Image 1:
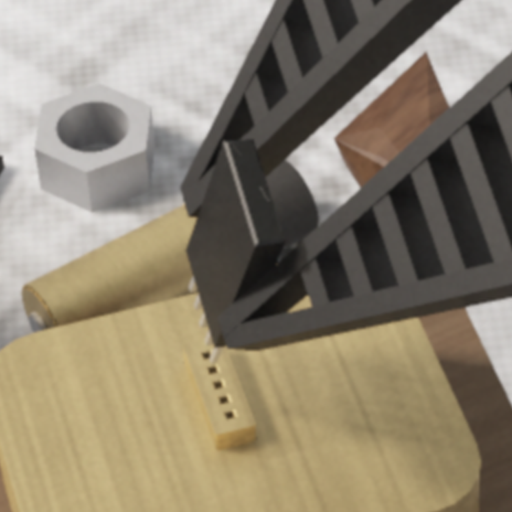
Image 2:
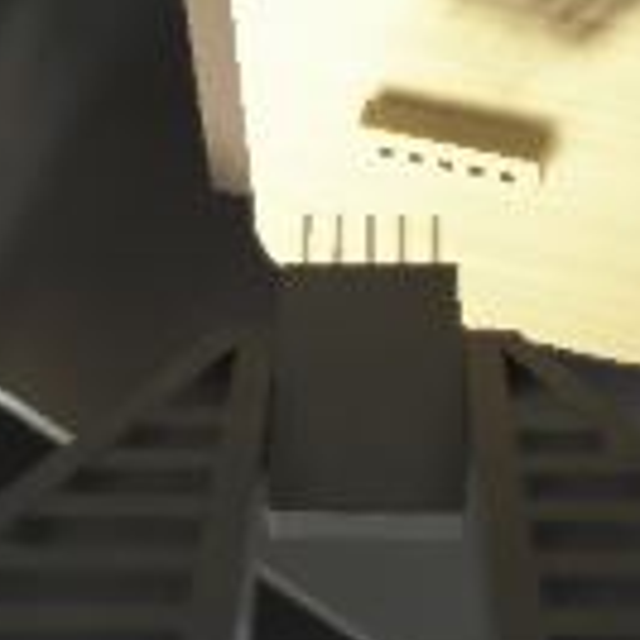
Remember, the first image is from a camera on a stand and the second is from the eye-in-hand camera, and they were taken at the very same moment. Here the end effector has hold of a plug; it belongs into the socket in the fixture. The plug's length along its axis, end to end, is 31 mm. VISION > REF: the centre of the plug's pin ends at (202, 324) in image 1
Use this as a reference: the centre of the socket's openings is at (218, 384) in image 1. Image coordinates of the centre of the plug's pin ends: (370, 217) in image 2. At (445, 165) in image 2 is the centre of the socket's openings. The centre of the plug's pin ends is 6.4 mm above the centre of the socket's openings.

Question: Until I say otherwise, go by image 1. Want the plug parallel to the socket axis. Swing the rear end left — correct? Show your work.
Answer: Leading end at (202, 324)
30 mm back along its center line: (252, 195)
If it were straight, that would be at (187, 148)
The difference has a component of 60.6 px right
At about 8.91 px/mm, that's 60.6 / 8.91 = 6.8 mm
Its rear end leans asin(6.8 / 30) = 13° that way, so its leading end points left
Answer: yes
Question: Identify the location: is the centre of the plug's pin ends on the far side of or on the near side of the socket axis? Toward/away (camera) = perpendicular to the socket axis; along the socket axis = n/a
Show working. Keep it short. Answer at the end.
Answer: Image 1: leading end at (202, 324), socket at (218, 384)
Image 2: leading end at (370, 217), socket at (445, 165)
Let g be the gap along the axis, d the offset away from image 1's camera, and s the offset to the right in image 1
s ≈ -1.3 mm
In image 1 it looks 7.4 mm out along the axis: 0.65 g + 0.76 d = 7.4
In image 2 it looks -4.4 mm across the axis (right is positive): -1.0 d + 0.03 s = -4.4
Solving: g = 6.3 mm, d = 4.4 mm
Answer: far side
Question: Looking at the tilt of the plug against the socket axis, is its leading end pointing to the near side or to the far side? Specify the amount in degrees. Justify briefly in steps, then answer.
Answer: Leading end at (202, 324)
30 mm back along its center line: (252, 195)
If it were straight, that would be at (187, 148)
The difference has a component of 42.0 px to the near side
At about 6.28 px/mm, that's 42.0 / 6.28 = 6.7 mm
Its rear end leans asin(6.7 / 30) = 13° that way, so its leading end points to the far side
Answer: 13° to the far side
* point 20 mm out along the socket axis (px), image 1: (209, 274)
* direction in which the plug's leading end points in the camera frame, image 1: [-0.22, 0.45, 0.86]
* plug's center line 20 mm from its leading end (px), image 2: (368, 404)
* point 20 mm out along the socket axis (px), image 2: (378, 364)
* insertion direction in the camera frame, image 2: [0.27, -0.81, 0.51]
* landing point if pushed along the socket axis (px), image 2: (392, 156)
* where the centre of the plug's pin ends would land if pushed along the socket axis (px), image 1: (205, 358)
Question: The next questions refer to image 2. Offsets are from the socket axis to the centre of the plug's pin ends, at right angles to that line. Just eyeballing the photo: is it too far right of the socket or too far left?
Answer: It's too far left.
